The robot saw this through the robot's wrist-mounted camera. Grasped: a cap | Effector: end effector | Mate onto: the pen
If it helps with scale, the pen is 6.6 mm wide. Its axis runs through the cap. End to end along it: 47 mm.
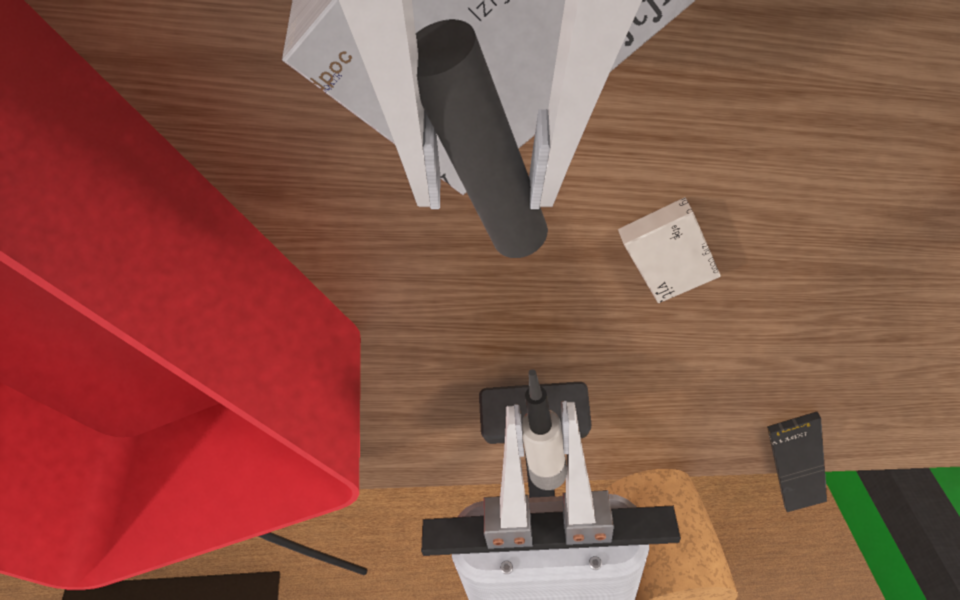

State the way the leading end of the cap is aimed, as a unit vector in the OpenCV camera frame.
[0.30, 0.48, 0.82]
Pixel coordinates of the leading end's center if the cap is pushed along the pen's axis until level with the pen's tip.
x=539, y=371
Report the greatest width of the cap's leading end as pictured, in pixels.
56
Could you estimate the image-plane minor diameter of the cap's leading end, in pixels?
44
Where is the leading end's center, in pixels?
x=520, y=235
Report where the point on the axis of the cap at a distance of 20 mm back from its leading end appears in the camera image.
x=491, y=170
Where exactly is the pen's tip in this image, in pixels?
x=532, y=372
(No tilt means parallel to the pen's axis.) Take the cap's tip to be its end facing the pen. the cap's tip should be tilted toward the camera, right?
yes
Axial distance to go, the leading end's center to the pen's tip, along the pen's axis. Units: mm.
49.3 mm
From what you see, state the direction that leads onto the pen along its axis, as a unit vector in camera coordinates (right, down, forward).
[0.15, 0.64, 0.76]
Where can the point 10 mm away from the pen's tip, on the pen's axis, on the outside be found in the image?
x=528, y=350
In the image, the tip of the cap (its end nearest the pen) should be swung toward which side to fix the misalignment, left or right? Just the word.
left
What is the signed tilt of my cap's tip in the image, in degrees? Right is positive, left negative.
10°
